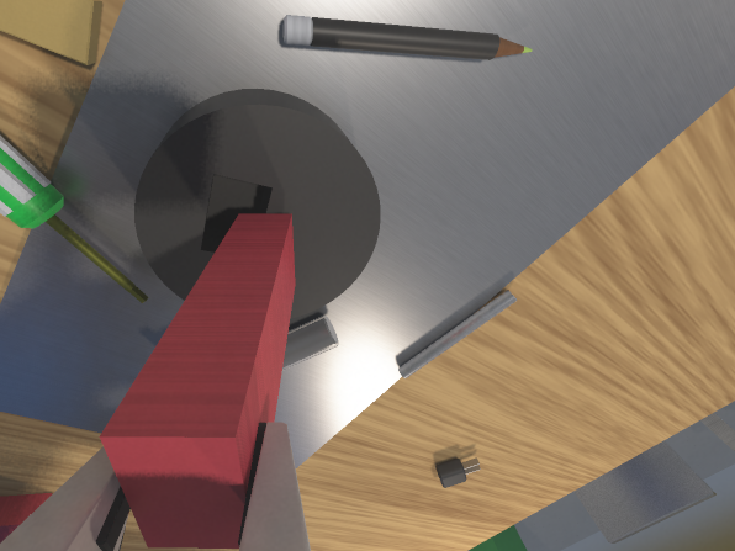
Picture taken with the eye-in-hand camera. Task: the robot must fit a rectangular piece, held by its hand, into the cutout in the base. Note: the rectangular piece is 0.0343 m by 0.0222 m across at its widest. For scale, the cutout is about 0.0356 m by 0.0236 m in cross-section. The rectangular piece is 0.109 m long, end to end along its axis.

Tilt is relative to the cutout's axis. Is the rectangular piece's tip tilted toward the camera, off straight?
No.
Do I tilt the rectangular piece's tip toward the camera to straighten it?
Yes.
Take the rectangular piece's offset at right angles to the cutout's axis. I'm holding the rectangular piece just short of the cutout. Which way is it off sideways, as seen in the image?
Right.
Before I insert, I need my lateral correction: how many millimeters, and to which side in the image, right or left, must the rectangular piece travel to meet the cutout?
13.8 mm, left
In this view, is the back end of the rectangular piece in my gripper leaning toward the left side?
Yes
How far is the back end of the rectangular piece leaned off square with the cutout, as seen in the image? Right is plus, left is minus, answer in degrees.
-11°
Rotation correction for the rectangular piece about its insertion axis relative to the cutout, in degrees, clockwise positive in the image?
+18
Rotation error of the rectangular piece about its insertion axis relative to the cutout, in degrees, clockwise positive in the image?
-18
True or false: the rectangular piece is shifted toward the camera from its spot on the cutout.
False
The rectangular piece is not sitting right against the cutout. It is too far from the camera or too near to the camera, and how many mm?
Too far from the camera, by 12.9 mm.
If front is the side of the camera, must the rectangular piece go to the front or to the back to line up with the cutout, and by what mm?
To the front, 12.9 mm.
